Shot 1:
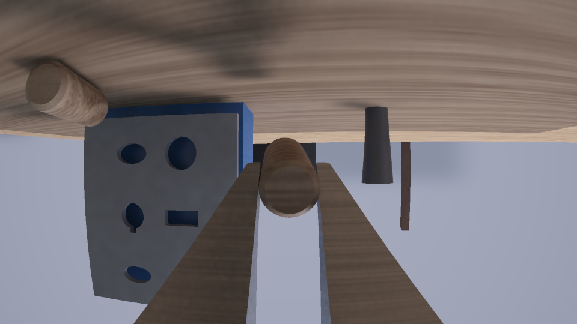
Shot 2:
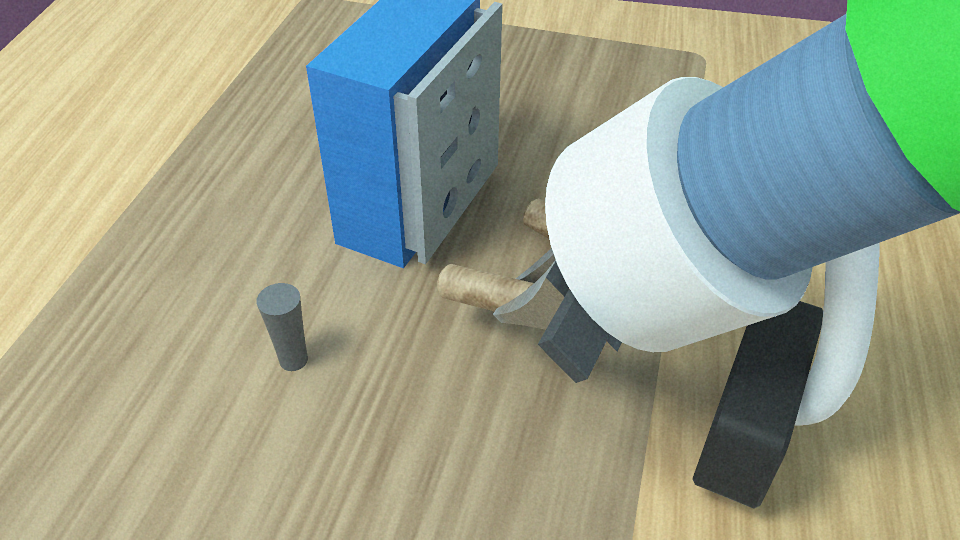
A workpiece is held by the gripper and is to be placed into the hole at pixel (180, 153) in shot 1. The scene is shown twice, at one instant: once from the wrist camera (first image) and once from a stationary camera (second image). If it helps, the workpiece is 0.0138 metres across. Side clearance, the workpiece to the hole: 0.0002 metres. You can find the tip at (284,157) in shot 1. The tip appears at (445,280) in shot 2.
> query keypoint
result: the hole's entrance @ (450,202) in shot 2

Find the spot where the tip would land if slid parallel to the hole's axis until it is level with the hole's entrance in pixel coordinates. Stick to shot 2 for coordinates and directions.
(400,264)

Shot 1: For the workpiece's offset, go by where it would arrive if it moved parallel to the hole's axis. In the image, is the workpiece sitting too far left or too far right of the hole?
Right

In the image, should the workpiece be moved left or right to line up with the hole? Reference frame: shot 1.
Left

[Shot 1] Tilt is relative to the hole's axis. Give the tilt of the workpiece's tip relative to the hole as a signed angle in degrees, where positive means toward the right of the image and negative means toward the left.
-3°

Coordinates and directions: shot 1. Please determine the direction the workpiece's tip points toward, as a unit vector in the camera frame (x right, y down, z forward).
[-0.04, -0.20, 0.98]

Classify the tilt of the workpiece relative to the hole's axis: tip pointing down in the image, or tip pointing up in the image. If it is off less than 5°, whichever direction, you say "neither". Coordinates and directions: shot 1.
up

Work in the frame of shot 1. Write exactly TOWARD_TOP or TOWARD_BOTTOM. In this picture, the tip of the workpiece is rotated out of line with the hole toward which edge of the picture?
TOWARD_TOP

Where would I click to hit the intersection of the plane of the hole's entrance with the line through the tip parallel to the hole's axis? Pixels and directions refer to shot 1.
(286,158)

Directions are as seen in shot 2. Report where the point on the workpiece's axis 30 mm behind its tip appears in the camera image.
(512,296)

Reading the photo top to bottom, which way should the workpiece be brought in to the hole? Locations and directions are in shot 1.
Toward the top

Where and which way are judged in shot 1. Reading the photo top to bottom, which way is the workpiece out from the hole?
Toward the bottom

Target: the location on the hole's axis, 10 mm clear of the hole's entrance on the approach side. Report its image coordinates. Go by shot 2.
(471,209)

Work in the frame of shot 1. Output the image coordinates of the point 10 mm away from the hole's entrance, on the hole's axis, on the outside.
(171,152)

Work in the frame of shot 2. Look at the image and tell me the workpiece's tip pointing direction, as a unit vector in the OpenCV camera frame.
[-0.86, -0.20, 0.47]

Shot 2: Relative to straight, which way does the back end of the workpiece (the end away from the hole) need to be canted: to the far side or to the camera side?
Far side

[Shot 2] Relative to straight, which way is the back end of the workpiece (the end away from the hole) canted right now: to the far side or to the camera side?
Camera side

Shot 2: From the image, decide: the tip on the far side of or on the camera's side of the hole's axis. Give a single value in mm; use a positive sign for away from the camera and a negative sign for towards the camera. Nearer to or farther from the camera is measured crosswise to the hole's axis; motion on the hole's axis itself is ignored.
-31.2

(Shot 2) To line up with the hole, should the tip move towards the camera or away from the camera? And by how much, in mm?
away, 31.2 mm
